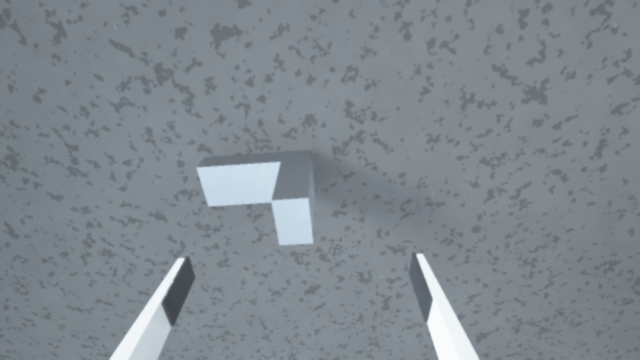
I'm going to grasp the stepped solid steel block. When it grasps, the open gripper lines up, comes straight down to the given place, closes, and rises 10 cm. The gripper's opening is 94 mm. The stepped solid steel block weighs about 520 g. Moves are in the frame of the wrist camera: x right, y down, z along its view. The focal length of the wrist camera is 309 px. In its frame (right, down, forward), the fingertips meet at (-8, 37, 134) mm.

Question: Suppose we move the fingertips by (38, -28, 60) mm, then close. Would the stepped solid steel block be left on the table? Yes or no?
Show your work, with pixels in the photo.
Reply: Open fingertips: (292, 195) and (442, 193)
Their height above the table: 36 mm
Way in: a finger hits the stepped solid steel block at (287, 229).
Answer: Yes
